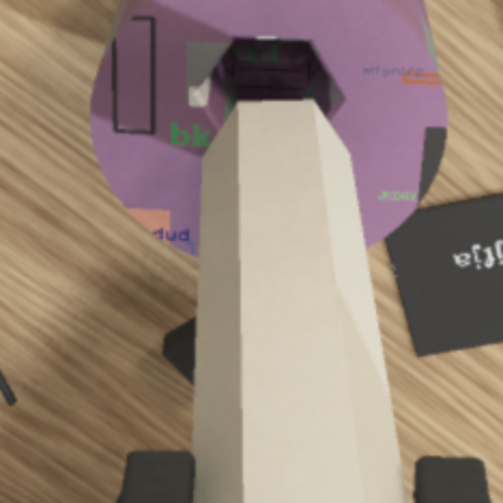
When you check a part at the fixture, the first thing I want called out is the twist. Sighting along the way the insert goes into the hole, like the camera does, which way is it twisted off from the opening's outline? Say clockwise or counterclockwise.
counterclockwise
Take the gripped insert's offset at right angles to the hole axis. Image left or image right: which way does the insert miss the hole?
Image right
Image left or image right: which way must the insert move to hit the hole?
Image left
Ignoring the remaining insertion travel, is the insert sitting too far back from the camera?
Yes.
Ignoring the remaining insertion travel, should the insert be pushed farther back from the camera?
No.
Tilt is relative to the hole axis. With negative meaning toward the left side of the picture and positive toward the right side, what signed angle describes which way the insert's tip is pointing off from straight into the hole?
-3.5°
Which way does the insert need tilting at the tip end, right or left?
Right
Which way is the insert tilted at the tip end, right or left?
Left
